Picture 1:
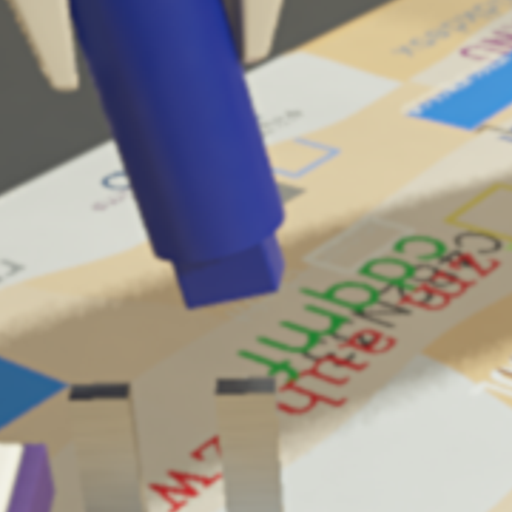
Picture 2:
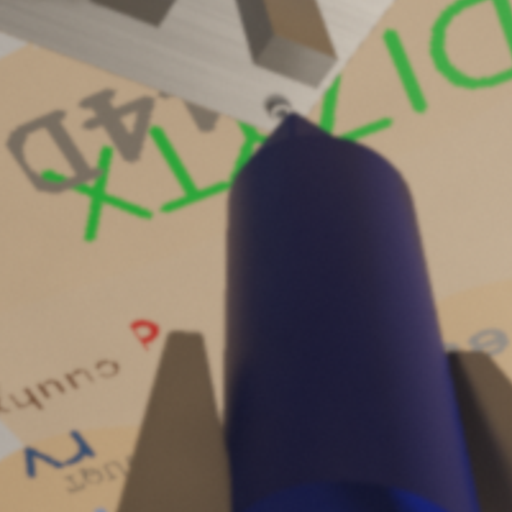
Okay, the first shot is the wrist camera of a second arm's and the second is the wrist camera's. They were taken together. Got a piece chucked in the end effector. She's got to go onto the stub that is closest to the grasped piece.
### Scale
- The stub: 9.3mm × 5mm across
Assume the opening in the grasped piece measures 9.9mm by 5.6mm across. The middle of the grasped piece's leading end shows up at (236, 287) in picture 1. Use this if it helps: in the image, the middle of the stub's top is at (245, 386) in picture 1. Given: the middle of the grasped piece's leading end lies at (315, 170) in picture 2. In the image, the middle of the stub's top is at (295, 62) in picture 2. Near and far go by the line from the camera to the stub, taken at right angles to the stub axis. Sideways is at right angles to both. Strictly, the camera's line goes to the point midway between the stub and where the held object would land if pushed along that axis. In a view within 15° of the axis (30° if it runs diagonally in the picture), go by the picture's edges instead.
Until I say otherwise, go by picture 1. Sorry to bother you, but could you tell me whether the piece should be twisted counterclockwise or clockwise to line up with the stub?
Counterclockwise
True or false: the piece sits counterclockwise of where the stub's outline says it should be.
False.
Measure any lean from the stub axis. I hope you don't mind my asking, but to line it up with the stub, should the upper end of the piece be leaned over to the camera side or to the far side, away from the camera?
Camera side
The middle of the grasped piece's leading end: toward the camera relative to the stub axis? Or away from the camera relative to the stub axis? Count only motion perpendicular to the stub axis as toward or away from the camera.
toward
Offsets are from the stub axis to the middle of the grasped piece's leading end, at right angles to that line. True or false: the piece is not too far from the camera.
True
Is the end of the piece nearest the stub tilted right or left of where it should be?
right
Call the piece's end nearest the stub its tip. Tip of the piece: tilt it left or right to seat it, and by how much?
Left by 12.4°
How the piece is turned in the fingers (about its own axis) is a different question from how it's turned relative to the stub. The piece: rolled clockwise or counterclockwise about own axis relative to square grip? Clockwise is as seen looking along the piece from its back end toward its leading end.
clockwise
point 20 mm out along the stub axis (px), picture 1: (236, 271)
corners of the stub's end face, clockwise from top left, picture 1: (216, 378), (275, 376), (275, 393), (214, 395)
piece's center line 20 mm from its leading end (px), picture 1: (196, 161)
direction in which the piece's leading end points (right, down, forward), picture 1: [0.24, 0.82, 0.52]
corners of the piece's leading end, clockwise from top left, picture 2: (291, 107), (394, 172), (339, 231), (238, 168)
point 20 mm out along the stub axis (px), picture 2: (329, 165)
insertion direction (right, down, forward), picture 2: [-0.01, -0.62, 0.78]
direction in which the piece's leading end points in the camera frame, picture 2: [0.17, -0.49, 0.86]
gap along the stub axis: 19 mm
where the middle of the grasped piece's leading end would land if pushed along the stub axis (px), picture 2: (286, 75)
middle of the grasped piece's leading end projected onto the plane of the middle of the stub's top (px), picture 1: (244, 393)
